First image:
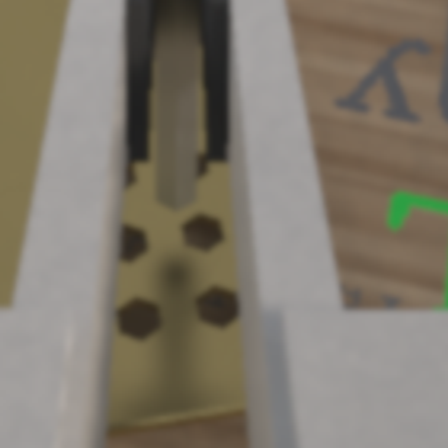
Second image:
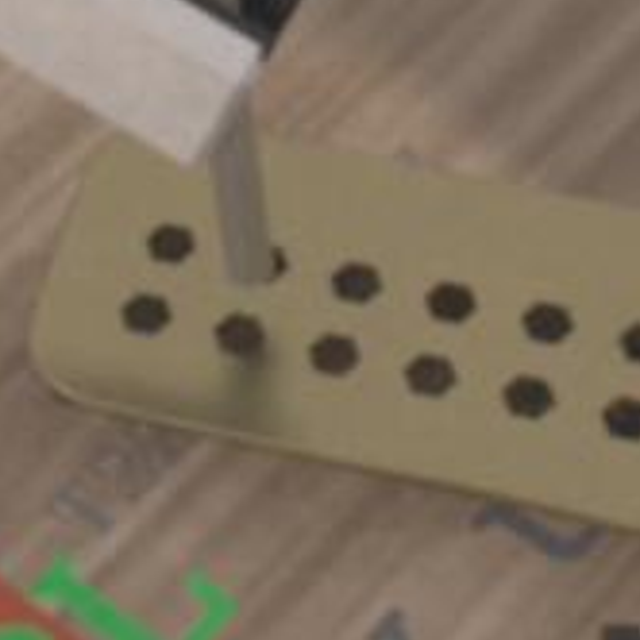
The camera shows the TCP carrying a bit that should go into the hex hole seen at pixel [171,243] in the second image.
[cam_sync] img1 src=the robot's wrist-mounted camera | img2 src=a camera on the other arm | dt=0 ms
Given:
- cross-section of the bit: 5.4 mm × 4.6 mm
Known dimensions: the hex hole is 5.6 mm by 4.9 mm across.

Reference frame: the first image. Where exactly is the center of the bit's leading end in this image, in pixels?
(176, 193)
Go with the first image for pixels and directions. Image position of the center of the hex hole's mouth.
(138, 318)
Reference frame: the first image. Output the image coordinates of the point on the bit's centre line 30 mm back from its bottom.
(177, 18)
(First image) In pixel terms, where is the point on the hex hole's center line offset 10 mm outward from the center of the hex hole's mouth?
(137, 262)
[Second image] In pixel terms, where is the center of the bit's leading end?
(250, 269)
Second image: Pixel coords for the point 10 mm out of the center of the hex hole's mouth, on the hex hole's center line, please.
(166, 185)
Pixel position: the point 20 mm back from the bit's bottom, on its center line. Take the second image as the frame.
(231, 142)
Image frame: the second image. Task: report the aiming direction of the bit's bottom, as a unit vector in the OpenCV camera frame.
[0.14, 0.60, 0.79]
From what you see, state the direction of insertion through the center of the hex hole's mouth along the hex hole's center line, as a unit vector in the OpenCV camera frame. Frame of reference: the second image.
[0.07, 0.58, 0.81]
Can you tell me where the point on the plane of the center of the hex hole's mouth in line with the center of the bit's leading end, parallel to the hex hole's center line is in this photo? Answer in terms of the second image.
(252, 310)
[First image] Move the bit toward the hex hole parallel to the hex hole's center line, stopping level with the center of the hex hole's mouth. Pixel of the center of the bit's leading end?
(176, 232)
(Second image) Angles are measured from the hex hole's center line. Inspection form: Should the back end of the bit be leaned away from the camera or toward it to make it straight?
The back end should be leaned 2° toward the camera.
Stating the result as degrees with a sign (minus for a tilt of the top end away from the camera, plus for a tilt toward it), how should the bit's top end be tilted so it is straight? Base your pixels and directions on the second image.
+2°
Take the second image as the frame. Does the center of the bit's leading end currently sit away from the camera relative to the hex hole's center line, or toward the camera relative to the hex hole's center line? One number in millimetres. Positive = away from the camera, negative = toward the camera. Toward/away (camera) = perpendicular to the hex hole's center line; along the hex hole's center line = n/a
-8.8
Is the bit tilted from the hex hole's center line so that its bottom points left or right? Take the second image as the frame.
Right
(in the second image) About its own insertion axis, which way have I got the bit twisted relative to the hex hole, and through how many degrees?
Clockwise, through 10 degrees.
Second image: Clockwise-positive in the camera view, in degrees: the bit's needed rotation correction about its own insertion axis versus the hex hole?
-10°
